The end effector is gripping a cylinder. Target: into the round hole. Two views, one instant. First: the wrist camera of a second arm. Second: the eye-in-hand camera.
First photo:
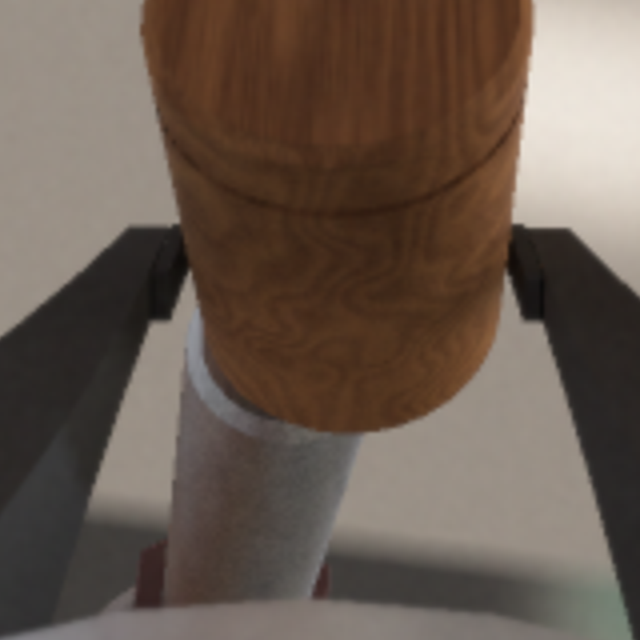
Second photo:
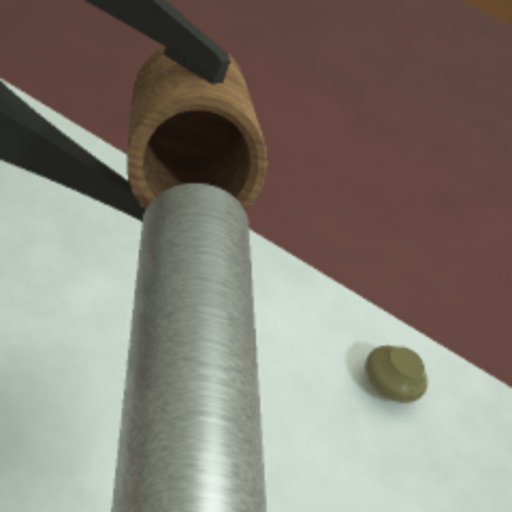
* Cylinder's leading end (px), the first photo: (287,340)
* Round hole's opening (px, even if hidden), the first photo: (350,293)
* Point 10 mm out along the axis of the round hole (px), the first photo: (352,333)
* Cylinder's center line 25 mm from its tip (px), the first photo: (271,421)
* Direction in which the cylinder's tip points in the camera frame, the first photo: [0.13, -0.66, -0.74]
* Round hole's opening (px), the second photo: (197,167)
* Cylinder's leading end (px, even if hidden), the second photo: (195,225)
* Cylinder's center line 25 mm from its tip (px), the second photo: (194,289)
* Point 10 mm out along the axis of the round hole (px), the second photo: (198,183)
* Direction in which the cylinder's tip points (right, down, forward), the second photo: [0.01, -0.76, 0.65]
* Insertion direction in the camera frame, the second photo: [-0.05, -0.65, 0.76]
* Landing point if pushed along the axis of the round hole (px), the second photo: (193,199)
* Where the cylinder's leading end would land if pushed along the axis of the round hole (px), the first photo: (280,281)
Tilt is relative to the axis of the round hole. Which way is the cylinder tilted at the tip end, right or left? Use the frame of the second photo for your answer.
Right
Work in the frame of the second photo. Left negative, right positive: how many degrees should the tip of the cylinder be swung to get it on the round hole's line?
-4°
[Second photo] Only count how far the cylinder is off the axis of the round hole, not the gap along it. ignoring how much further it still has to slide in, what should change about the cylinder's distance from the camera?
make it closer
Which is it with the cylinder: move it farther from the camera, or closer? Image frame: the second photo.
Move it closer to the camera, 9.0 mm.
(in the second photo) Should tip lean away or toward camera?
away
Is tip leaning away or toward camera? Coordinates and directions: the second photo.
toward
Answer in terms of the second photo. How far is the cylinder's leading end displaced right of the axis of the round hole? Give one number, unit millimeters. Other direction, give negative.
-2.0
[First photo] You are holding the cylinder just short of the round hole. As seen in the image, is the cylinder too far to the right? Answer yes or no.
No
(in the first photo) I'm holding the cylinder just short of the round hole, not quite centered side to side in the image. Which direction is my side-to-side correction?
Rightward.
